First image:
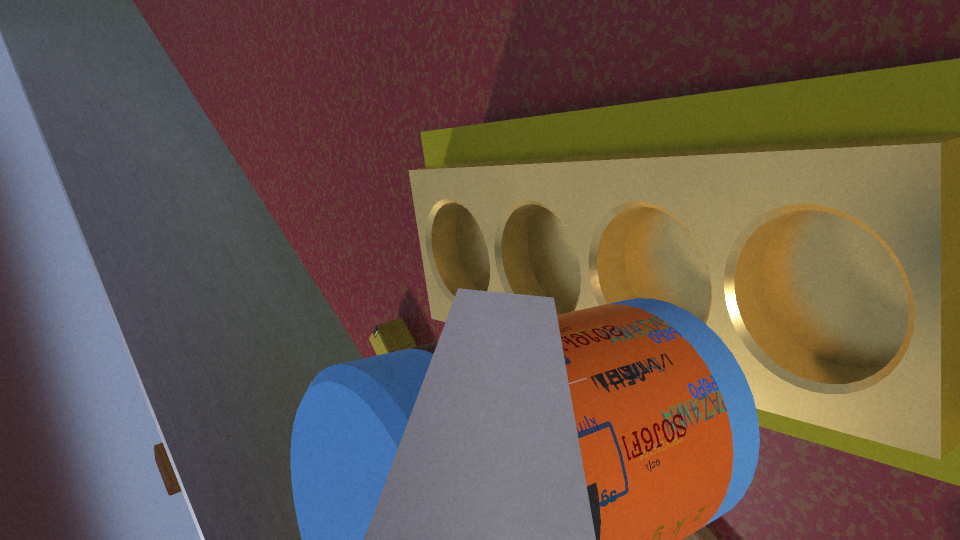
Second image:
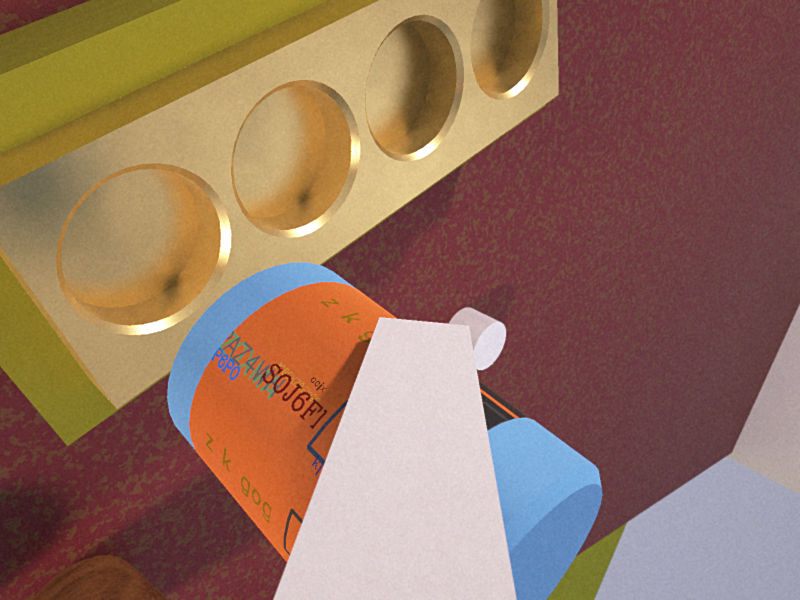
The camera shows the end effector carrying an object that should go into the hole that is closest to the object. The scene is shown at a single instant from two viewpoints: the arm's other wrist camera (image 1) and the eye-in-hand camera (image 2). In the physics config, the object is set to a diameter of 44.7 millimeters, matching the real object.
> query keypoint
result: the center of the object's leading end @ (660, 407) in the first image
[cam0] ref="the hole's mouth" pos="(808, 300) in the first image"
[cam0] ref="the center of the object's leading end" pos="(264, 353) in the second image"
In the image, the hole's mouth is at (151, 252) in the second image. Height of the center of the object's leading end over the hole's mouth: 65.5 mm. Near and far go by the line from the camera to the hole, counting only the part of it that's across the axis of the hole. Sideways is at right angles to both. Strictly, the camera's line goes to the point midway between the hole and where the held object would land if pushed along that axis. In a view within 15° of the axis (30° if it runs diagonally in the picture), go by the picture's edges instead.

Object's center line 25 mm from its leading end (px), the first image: (572, 441)
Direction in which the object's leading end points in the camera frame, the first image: [0.78, -0.12, 0.61]
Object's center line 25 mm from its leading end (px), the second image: (338, 424)

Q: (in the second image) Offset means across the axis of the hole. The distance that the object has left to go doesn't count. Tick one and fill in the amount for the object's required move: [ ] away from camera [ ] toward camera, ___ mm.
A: Away from camera, 6.3 mm
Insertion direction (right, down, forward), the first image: [0.80, -0.23, 0.55]
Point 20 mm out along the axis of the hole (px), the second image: (187, 277)

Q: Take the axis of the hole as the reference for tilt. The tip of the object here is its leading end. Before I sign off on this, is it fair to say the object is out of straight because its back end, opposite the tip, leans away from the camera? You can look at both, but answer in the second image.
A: Yes

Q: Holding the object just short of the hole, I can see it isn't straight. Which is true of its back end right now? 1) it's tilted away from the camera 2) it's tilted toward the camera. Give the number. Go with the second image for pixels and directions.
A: 1
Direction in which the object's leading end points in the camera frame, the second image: [-0.68, -0.48, 0.56]
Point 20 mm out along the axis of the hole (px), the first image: (763, 321)

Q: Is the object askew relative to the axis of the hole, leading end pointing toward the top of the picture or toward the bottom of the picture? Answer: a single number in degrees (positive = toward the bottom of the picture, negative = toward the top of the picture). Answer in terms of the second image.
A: -5

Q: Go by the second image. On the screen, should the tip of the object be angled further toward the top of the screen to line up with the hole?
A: No
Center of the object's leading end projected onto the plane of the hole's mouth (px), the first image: (832, 319)
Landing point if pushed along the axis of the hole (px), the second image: (125, 251)
